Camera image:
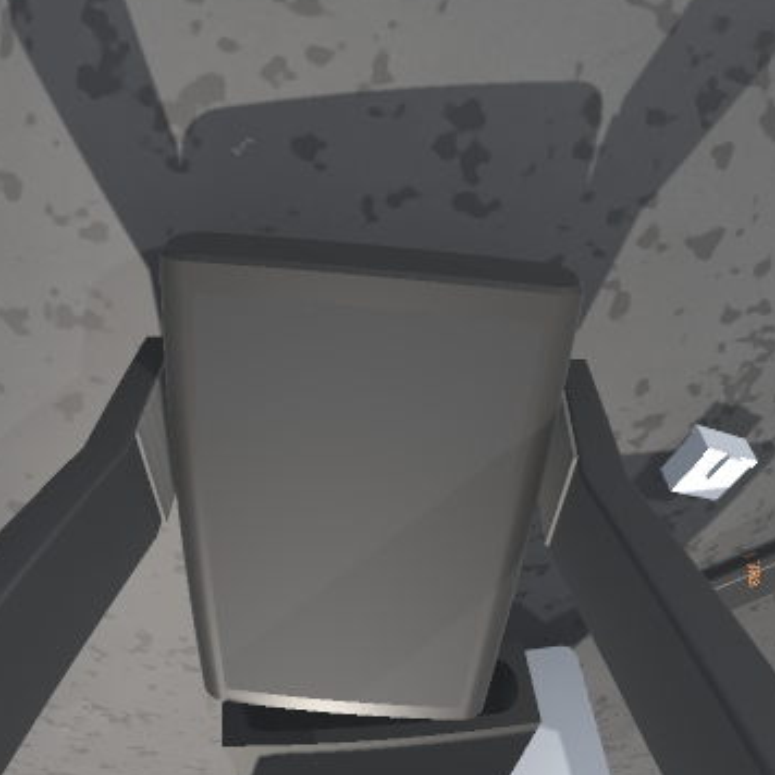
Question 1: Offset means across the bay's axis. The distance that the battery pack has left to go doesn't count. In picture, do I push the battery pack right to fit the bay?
Yes

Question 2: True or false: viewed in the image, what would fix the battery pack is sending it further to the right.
True

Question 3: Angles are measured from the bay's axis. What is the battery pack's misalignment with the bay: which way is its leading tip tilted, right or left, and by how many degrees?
Left, 3 degrees

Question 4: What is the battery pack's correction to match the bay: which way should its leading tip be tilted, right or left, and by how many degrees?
Right, 3 degrees

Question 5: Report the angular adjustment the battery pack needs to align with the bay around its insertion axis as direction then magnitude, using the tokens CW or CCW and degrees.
CCW 8

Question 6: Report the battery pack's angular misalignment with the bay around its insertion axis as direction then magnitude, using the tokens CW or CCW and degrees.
CW 8

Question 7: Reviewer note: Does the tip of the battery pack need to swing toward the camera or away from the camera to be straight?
The tip needs to swing 13° away from the camera.

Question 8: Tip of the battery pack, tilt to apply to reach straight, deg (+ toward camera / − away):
-13°
